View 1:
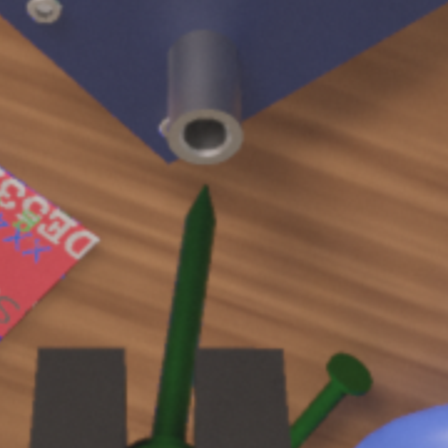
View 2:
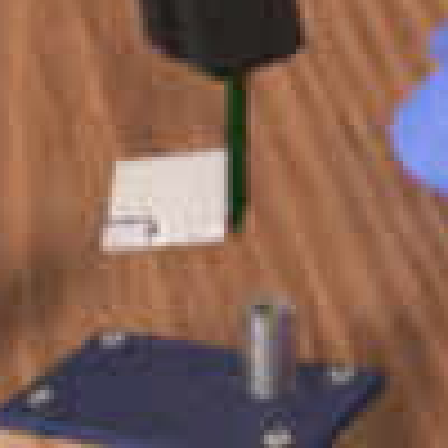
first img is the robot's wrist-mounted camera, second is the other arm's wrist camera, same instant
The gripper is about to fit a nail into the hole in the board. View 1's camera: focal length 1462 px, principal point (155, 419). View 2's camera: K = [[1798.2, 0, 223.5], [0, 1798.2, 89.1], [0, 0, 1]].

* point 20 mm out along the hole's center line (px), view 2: (264, 187)
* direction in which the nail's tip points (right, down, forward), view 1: [0.13, -0.81, 0.58]
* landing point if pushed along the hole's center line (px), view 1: (204, 104)
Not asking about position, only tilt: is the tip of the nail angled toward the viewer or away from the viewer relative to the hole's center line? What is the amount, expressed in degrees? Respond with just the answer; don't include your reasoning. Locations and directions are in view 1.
away, 1 deg
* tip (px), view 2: (236, 236)
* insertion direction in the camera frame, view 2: [0.04, 0.96, 0.26]
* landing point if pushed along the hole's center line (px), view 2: (240, 313)
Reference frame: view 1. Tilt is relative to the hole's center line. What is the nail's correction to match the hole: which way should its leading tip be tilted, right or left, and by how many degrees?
Left, 7 degrees
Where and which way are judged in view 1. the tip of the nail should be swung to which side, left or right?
left
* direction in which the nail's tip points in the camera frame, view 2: [0.00, 0.93, 0.37]
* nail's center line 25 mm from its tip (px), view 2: (238, 87)
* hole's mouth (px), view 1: (205, 137)
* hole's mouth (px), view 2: (268, 306)
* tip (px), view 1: (205, 185)
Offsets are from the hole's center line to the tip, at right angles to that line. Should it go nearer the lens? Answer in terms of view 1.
No
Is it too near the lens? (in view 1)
Yes
